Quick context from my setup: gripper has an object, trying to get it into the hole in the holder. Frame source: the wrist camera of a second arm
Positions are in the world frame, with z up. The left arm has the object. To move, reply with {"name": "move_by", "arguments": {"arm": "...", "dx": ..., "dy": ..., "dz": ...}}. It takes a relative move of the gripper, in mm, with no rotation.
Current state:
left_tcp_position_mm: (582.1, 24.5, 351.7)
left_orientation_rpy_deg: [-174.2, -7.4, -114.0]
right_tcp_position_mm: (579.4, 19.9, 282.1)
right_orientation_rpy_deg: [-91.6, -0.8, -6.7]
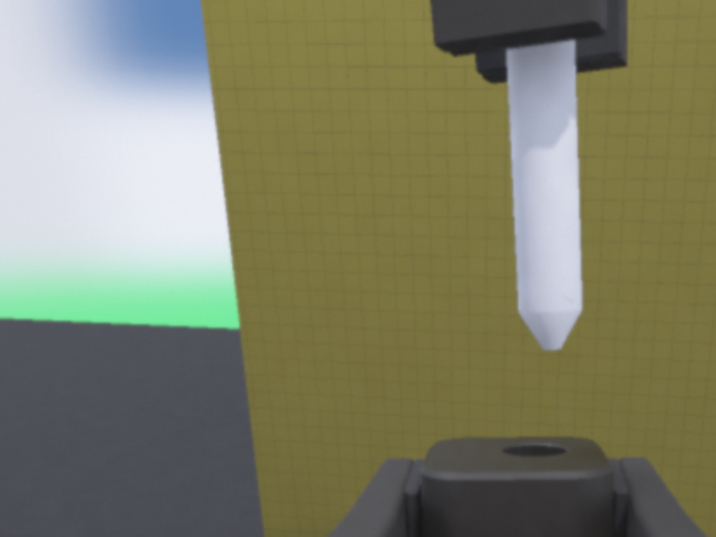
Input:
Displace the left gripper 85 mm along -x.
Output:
{"name": "move_by", "arguments": {"arm": "left", "dx": -85.0, "dy": 0.0, "dz": 0.0}}
